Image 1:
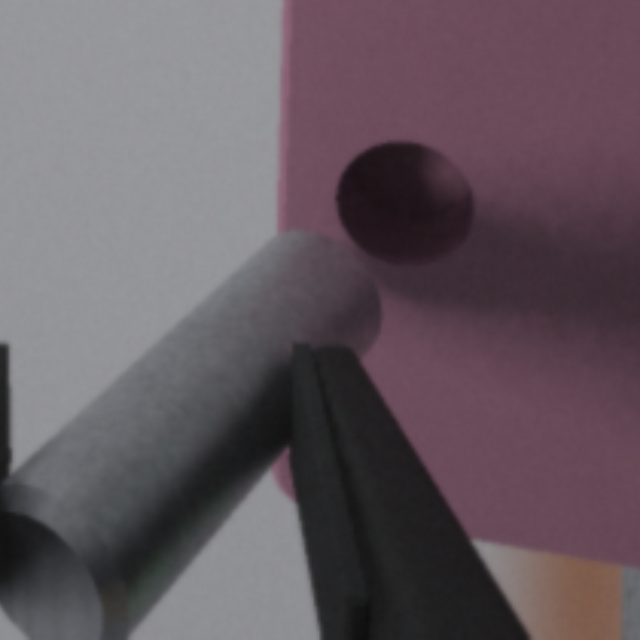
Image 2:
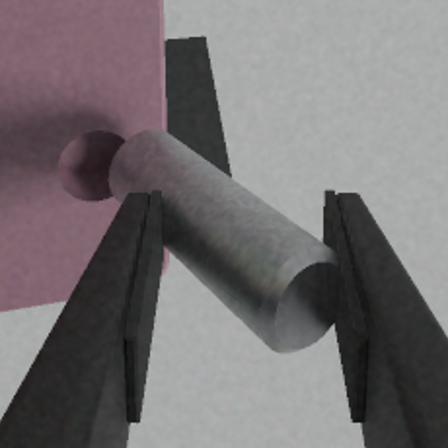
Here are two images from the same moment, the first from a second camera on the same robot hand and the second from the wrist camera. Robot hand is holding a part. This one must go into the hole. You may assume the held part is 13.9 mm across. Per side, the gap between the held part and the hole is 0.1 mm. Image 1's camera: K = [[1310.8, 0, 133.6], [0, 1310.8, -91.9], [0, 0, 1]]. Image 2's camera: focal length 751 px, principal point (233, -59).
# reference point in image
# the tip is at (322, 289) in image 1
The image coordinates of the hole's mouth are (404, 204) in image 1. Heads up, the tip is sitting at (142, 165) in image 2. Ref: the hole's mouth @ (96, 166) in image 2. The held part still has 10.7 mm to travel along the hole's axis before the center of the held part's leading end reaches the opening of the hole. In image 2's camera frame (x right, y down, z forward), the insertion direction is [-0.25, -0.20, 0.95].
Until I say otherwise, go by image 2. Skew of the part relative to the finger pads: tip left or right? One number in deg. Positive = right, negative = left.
-34
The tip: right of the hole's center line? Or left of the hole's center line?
right
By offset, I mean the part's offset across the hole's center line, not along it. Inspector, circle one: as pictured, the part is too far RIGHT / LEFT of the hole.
Right
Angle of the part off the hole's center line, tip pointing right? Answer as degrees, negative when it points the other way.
-20
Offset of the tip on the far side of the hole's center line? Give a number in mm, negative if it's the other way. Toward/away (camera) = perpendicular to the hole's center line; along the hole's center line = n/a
-3.6
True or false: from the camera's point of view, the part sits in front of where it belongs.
True
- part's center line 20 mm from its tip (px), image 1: (218, 397)
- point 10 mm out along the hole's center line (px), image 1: (397, 251)
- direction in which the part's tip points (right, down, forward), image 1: [0.56, -0.24, 0.79]
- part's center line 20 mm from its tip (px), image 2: (203, 216)
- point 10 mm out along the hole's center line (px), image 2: (101, 194)
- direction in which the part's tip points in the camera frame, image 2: [-0.56, -0.14, 0.81]
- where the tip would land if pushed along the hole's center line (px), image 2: (134, 137)
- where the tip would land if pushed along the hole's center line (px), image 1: (334, 237)
